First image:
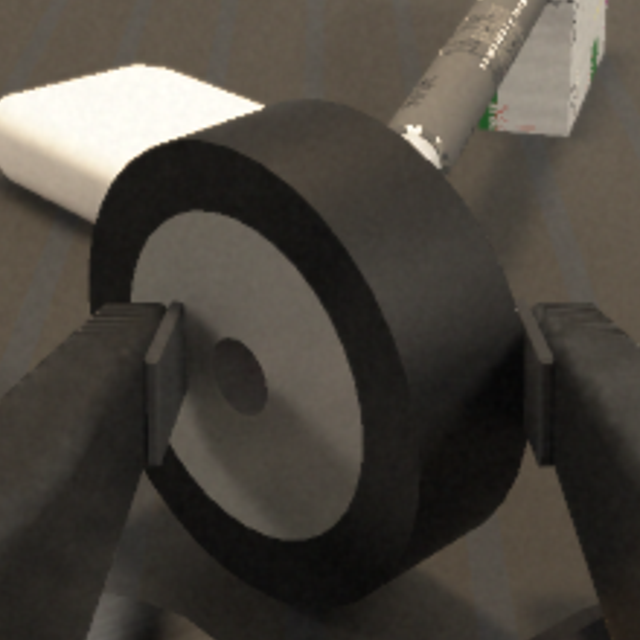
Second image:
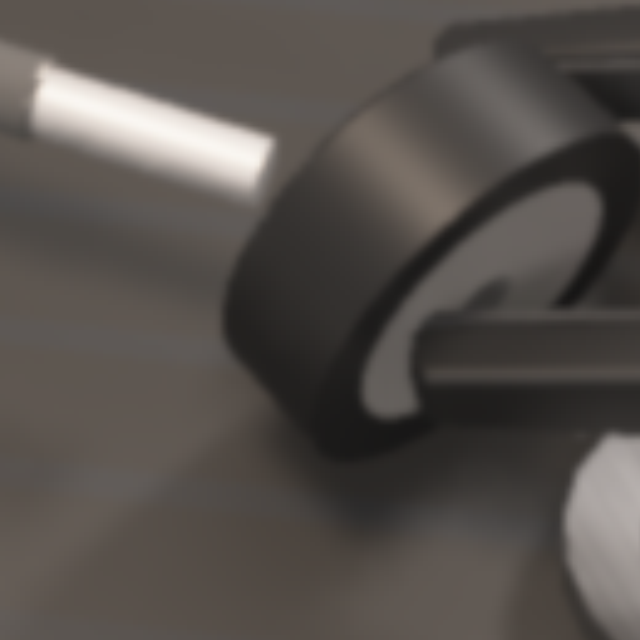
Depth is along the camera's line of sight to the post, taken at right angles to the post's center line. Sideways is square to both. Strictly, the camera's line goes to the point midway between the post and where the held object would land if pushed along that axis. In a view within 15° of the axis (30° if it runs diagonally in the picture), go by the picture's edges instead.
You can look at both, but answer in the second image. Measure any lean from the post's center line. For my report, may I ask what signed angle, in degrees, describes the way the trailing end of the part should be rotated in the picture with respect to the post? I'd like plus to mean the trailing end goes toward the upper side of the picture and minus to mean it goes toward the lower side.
+25°
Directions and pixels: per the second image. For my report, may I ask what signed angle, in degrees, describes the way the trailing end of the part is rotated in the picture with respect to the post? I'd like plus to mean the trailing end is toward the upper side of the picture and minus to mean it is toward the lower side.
-25°
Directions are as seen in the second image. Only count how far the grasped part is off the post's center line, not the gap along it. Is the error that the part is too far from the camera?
Yes
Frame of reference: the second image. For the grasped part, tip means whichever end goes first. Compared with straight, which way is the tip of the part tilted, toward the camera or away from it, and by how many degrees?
Away from the camera, 18°
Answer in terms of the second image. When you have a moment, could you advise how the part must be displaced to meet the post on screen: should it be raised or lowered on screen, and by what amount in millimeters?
Lowered, 1.1 mm
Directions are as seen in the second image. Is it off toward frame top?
Yes
